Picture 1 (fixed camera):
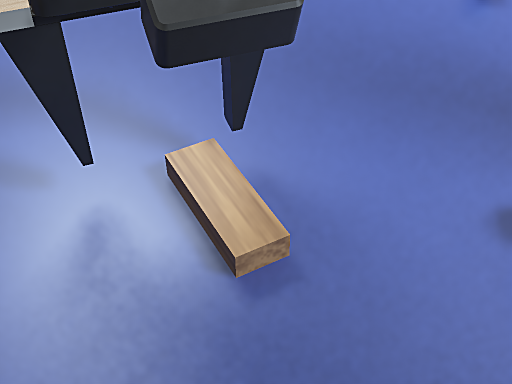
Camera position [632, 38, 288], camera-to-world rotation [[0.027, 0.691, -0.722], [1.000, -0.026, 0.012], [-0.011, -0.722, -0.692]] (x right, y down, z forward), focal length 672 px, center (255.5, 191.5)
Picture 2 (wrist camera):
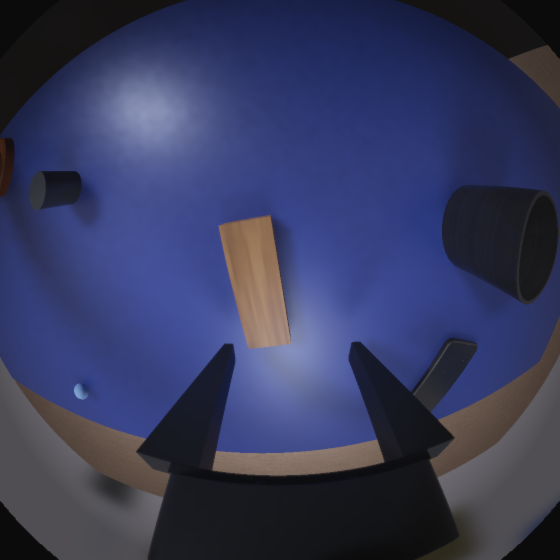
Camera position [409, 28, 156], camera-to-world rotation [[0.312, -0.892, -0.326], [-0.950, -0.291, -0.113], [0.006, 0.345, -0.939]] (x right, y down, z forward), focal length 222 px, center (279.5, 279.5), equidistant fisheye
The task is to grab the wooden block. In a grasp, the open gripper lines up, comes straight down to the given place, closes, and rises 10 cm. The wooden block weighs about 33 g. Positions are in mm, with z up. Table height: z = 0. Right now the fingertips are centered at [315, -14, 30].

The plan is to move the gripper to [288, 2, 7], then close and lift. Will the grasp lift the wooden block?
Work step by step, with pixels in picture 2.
Open fingertips: [215, 352] and [313, 353]
Their height above the table: 7 mm
Way in: clear.
Between the pads: nothing. They close 5 mm to the side of it.
Answer: No
